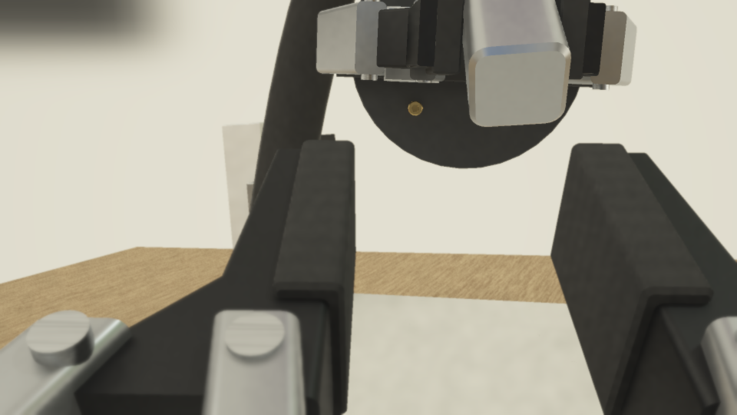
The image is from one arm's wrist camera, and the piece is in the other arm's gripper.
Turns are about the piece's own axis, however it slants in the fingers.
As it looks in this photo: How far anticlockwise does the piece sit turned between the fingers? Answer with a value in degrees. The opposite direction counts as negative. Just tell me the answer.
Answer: 8
